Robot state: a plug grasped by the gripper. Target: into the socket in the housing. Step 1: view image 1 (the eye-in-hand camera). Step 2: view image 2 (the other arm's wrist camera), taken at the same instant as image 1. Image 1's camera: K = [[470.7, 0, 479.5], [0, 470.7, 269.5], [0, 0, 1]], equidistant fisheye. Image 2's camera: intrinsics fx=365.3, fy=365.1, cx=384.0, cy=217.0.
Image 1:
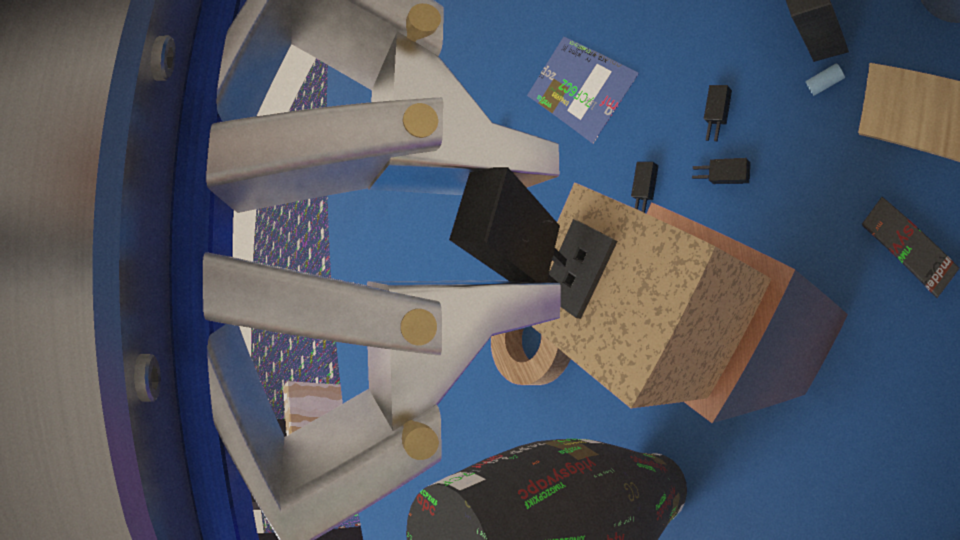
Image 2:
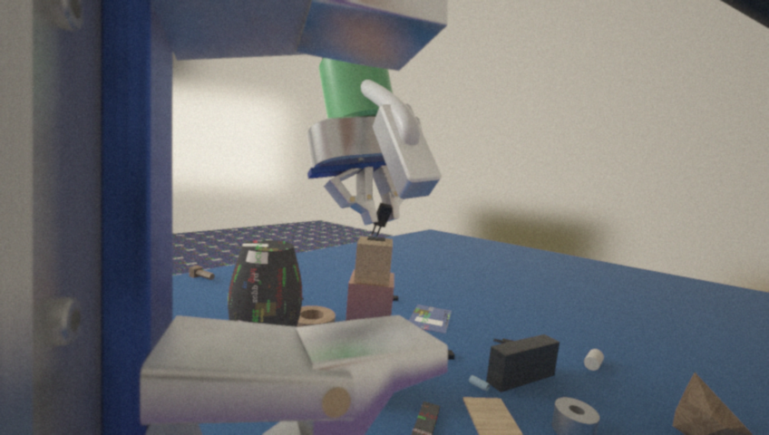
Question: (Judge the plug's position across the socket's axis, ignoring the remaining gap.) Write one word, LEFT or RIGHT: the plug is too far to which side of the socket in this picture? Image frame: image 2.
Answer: LEFT
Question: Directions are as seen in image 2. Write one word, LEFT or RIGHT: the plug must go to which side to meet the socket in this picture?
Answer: RIGHT
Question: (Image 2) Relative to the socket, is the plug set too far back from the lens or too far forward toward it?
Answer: Too far back from the lens, 0.8 mm.
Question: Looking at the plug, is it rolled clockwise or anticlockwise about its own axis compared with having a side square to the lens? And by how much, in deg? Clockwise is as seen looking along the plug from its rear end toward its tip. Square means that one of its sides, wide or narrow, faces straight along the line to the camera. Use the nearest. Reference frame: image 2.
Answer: Hard to tell from this view: somewhere between 14° anticlockwise and 78° anticlockwise. I'd look again from closer, or from another side.
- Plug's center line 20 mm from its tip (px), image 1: [513, 234]
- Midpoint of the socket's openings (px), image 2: [376, 238]
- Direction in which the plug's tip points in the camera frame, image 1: [0.49, 0.32, 0.81]
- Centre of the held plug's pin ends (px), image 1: [559, 275]
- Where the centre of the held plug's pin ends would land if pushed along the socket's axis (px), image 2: [374, 237]
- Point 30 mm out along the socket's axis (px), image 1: [445, 232]
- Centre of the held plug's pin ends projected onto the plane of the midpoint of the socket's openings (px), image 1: [567, 277]
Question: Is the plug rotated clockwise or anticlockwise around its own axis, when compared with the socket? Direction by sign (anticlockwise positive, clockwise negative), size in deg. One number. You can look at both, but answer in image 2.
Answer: 23
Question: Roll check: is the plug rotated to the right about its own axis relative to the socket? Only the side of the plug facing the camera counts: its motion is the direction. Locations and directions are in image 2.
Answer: Yes
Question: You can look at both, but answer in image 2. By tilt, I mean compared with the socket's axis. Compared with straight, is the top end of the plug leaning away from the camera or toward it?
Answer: Toward
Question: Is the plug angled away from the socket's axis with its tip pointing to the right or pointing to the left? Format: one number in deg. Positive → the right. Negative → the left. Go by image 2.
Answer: -16
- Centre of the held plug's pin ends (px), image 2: [374, 235]
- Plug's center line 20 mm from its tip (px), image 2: [382, 216]
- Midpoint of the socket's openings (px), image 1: [574, 267]
